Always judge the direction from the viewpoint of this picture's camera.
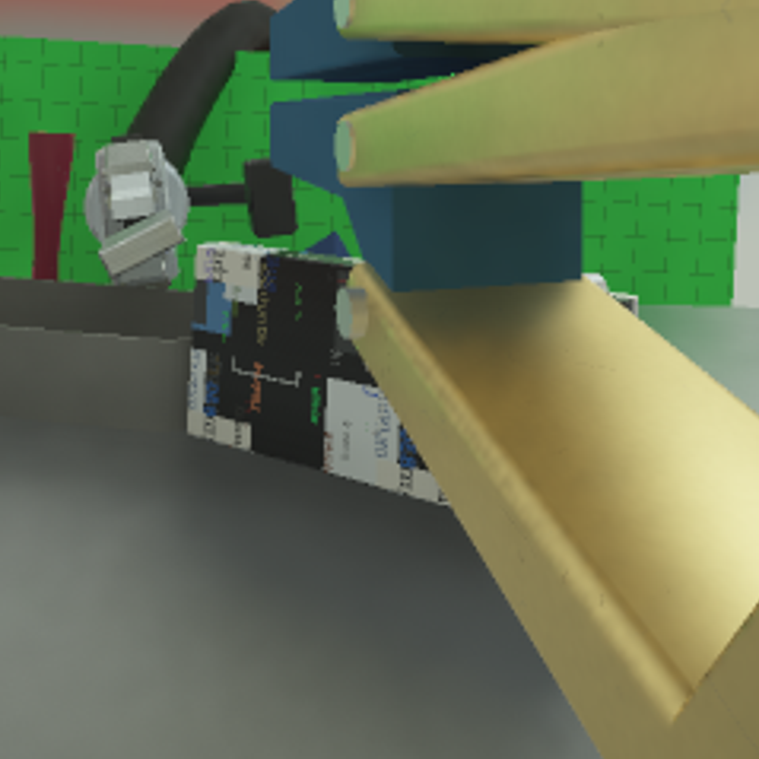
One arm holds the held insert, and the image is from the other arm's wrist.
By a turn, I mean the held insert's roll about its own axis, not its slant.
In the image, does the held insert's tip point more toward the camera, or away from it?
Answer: Toward

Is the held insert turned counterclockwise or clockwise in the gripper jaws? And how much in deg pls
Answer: Counterclockwise, 18.8 degrees

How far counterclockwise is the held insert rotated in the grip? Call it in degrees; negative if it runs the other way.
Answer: 18.8
